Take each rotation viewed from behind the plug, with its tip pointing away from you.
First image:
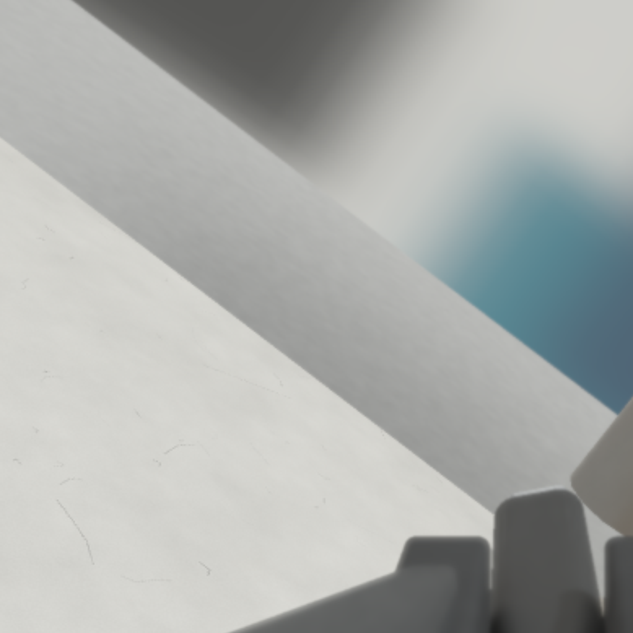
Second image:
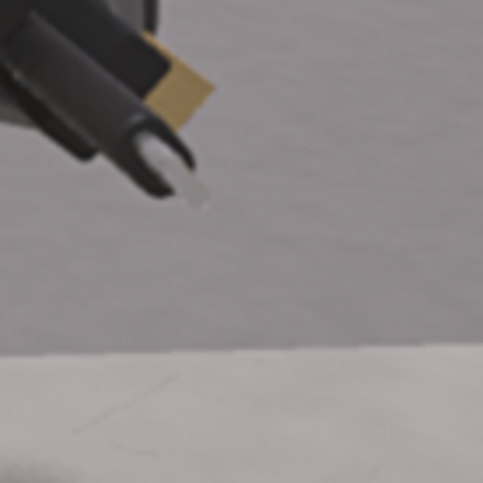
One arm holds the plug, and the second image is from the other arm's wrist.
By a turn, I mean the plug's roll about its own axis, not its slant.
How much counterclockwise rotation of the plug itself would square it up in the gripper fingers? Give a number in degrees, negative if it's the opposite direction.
-10
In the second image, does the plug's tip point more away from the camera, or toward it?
Toward
